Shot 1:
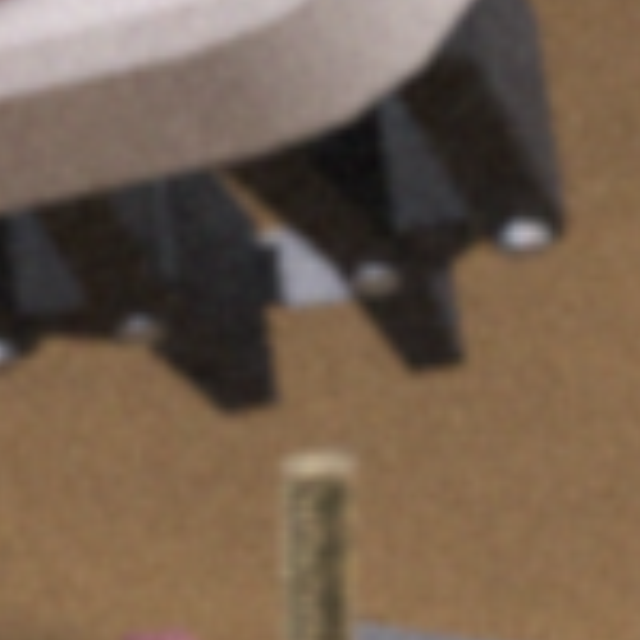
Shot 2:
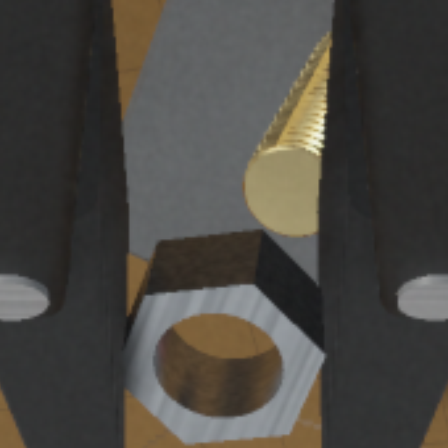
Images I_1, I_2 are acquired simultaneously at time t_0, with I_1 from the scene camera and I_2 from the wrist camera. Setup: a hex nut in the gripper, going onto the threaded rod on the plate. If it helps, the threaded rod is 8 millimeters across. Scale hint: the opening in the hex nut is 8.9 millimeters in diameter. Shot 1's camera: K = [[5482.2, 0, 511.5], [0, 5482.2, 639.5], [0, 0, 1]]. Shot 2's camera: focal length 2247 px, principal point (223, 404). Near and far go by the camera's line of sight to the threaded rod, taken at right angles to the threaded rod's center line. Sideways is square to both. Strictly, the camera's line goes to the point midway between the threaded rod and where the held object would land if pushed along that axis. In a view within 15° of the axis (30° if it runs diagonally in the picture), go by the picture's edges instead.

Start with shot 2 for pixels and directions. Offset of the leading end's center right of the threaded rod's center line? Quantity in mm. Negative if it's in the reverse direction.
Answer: -0.1
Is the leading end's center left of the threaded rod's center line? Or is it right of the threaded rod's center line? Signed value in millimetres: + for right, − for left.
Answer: -0.1
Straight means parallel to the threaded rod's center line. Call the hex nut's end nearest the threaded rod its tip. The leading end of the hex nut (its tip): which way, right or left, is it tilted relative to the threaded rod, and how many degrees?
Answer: Left, 10°
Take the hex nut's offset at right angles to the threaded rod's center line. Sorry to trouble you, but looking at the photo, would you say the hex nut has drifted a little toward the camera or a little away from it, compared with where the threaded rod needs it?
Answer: away
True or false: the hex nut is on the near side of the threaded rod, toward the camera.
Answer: False
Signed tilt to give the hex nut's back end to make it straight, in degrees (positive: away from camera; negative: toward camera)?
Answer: -3°
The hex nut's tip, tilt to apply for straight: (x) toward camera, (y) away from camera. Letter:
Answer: y
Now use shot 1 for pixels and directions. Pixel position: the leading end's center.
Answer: (323, 298)
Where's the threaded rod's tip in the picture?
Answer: (318, 463)
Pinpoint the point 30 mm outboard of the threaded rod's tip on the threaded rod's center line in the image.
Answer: (318, 177)
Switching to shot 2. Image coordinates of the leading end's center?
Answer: (229, 308)
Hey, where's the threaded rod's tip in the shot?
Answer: (290, 193)
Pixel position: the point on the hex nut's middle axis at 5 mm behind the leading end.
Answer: (221, 350)
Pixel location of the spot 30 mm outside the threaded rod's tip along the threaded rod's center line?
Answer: (185, 391)
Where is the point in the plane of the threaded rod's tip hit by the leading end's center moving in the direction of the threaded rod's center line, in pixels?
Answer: (285, 200)
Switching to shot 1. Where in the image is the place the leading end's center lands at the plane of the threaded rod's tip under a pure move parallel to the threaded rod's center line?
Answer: (323, 461)
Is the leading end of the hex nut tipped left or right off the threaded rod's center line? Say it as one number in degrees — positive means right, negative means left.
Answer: 7
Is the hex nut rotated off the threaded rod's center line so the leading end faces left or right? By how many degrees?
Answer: right, 7°
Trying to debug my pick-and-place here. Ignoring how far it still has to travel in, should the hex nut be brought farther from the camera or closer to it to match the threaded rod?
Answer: Closer
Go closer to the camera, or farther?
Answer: Closer.
